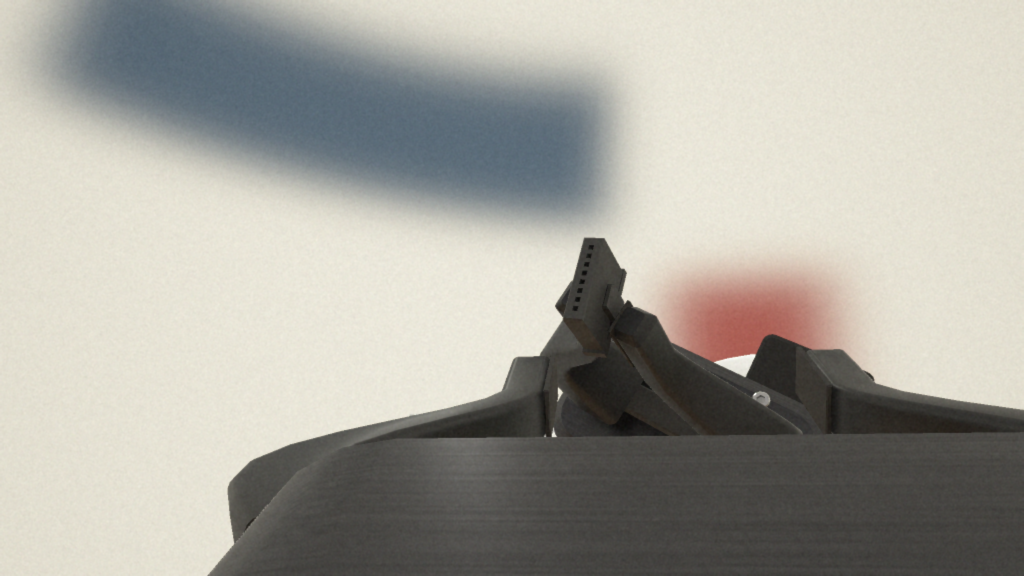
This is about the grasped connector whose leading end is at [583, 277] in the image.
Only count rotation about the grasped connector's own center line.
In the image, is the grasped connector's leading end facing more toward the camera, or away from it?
Toward
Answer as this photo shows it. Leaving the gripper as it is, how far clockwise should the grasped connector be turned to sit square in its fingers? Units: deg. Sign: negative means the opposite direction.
+21
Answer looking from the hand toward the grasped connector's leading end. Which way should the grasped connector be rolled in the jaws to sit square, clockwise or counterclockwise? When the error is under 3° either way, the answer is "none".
Counterclockwise
